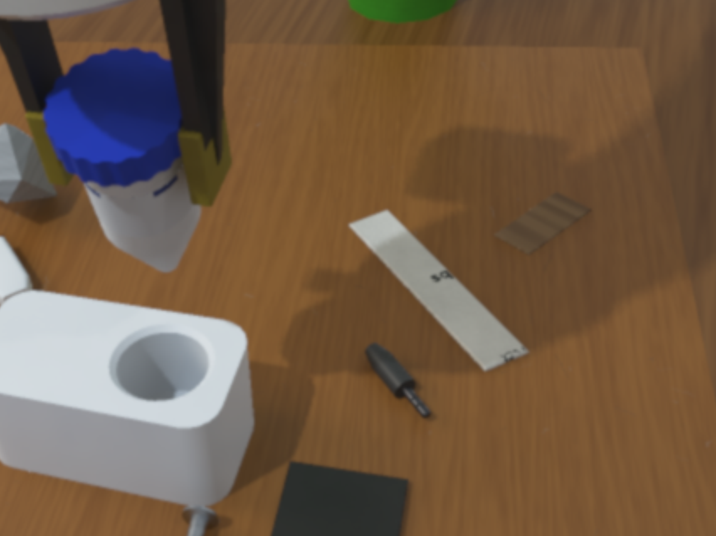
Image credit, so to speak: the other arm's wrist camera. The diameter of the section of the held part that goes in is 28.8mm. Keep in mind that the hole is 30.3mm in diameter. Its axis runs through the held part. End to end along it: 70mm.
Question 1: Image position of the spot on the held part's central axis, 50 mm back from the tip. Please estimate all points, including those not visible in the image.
x=133, y=157
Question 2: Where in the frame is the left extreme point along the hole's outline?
x=115, y=369
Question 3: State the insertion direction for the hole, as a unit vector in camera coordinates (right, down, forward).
[0.09, 0.66, 0.75]
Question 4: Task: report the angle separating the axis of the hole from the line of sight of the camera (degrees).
44°
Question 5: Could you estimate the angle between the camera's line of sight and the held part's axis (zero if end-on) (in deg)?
35°
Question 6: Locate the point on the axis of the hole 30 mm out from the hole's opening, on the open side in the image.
x=148, y=292
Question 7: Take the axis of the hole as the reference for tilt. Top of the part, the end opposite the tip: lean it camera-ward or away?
Away
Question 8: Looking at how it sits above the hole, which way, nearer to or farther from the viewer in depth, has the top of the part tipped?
Toward the viewer
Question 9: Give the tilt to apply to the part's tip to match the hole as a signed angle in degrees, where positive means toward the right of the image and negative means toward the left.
-5°
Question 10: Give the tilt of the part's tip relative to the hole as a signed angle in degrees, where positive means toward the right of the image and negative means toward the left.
+5°
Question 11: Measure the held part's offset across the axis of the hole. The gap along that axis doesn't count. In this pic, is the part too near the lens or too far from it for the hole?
Too far
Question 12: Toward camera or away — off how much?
15 mm away from the camera.
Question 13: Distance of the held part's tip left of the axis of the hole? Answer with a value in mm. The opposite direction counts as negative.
-7
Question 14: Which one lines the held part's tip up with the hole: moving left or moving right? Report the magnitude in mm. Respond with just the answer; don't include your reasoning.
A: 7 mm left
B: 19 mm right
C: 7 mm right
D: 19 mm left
A
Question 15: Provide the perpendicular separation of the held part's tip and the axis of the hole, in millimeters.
17 mm
